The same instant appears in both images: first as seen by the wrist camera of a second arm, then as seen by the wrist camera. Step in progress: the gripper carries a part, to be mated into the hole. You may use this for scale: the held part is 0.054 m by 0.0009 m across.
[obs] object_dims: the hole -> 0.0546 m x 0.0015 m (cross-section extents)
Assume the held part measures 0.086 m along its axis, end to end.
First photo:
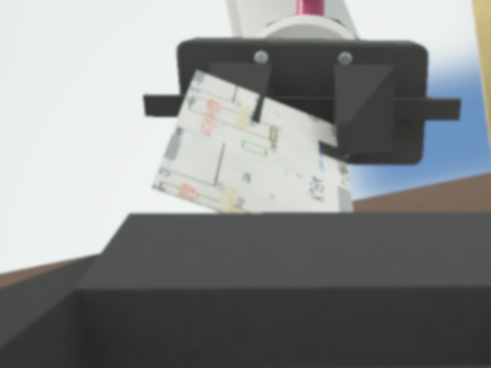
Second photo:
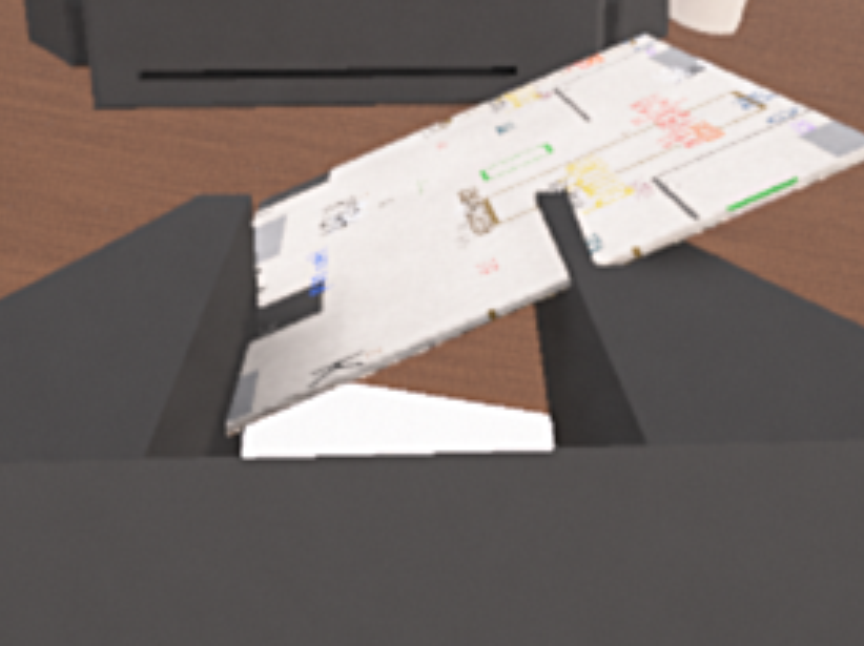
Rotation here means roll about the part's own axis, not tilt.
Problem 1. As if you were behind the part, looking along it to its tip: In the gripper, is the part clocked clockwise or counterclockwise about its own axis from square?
Counterclockwise
